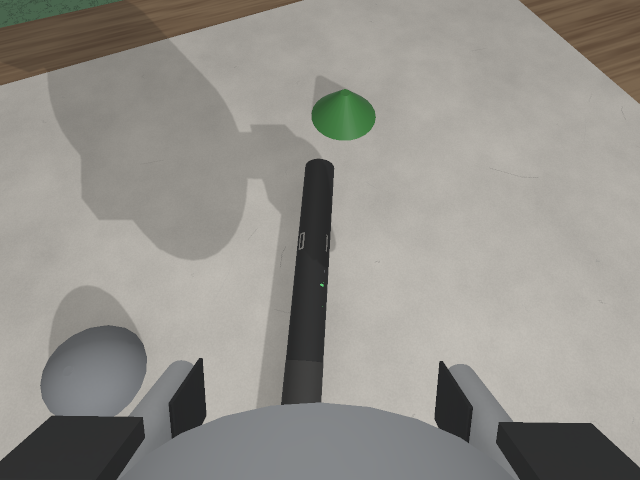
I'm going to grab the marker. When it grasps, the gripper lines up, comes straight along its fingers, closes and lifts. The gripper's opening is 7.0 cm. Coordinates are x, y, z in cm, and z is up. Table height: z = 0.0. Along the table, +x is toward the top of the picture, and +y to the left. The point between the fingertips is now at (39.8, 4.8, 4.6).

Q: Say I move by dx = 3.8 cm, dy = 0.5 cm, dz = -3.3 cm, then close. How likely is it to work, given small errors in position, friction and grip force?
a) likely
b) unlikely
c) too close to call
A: a

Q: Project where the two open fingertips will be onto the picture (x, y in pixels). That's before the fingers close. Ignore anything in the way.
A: (231, 291) and (388, 293)

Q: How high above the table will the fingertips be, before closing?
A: 1.4 cm

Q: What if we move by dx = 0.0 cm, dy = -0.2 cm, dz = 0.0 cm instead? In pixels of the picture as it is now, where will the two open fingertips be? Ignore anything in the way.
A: (210, 387) and (441, 390)
